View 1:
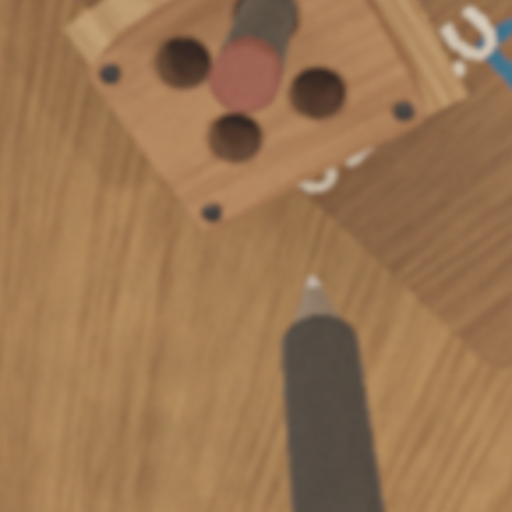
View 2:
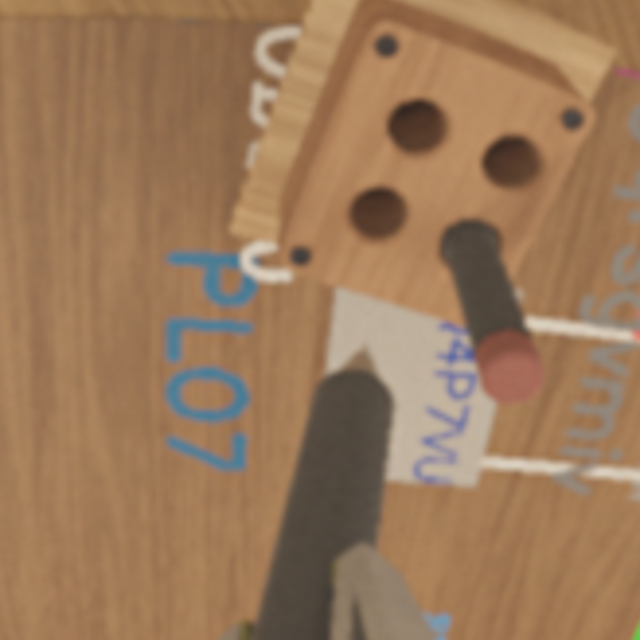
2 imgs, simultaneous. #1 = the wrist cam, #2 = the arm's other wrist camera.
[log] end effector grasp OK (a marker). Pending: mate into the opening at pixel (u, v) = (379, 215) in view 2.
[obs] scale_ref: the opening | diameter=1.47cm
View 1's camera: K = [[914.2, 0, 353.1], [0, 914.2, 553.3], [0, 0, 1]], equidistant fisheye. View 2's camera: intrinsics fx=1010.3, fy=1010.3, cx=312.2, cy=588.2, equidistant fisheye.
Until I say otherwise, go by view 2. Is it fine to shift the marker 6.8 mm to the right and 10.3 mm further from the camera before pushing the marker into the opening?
Not yet. Swing the marker's tail end 7.8° to the right and 4.0° further from the camera, pivoting on its leading end. Then make that move, and guide it straight in.
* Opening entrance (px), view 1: (317,94)
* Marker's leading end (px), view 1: (312,279)
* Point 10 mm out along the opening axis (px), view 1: (316,106)
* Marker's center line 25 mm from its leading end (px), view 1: (322,368)
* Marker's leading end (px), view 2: (364,347)
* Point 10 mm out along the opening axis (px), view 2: (382,232)
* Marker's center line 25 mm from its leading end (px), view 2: (349,424)
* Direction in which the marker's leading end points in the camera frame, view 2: [0.13, -0.67, 0.73]
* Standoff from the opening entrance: 77.6 mm
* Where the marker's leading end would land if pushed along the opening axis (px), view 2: (345,180)
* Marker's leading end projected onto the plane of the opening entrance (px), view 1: (318,139)
